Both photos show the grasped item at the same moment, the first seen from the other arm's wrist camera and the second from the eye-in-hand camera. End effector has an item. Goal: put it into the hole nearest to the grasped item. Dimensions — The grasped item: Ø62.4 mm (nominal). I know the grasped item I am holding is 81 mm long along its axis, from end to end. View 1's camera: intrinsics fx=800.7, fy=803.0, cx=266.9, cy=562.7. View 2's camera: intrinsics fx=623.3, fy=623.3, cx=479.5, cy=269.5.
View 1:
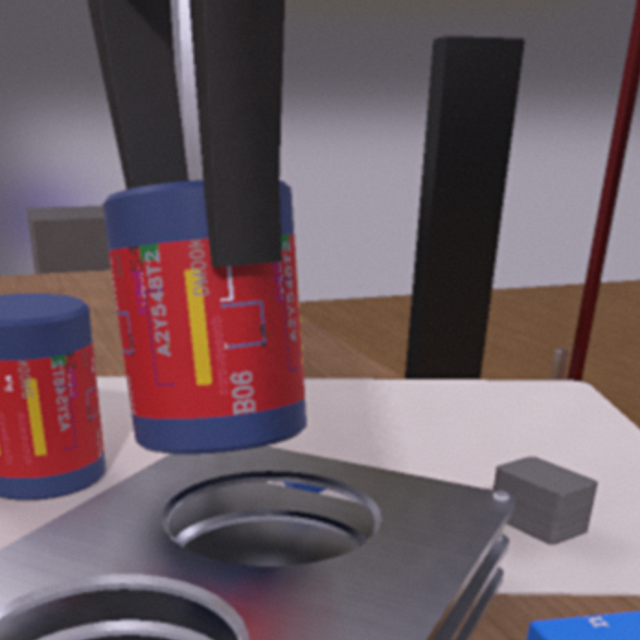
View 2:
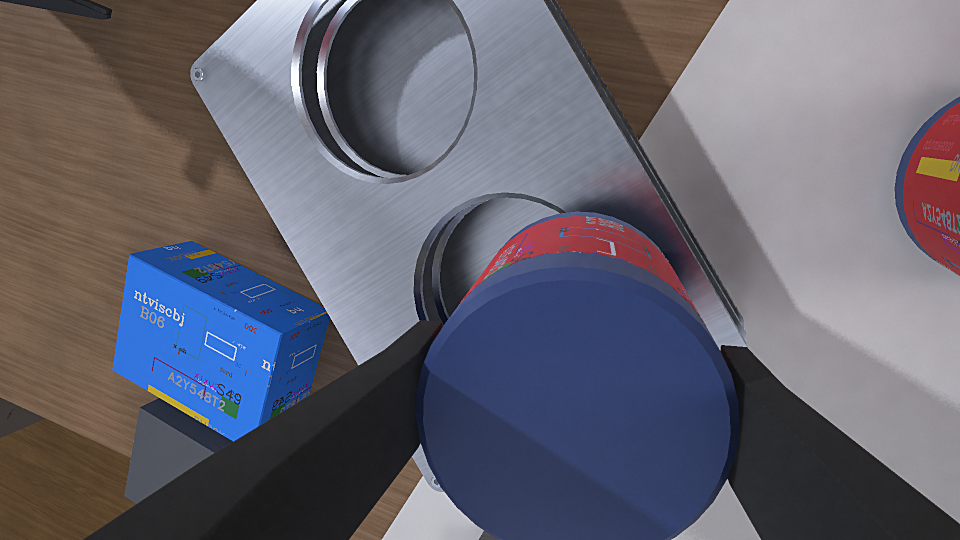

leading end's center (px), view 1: (221, 436)
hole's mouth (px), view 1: (271, 512)
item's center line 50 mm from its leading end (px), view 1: (207, 291)
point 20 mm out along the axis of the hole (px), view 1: (271, 458)
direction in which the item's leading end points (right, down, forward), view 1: [0.08, 0.94, 0.33]
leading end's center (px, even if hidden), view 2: (578, 308)
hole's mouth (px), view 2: (508, 297)
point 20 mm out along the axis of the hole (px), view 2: (489, 312)
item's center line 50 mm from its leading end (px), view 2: (574, 366)
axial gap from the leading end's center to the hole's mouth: 19.2 mm
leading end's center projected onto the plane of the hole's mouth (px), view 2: (589, 294)
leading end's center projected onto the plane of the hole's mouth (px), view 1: (223, 485)

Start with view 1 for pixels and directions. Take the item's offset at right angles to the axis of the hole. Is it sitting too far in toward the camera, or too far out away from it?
Too far out away from it

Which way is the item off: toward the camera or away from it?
Away from the camera, 24.3 mm.

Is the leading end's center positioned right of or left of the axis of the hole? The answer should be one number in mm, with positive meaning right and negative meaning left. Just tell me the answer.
-17.2

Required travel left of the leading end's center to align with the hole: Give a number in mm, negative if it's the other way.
-17.2

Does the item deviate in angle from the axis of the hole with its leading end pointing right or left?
right

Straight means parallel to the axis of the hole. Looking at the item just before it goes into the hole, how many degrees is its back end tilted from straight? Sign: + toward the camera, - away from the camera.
-10°

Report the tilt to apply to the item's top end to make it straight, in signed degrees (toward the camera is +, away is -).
+10°
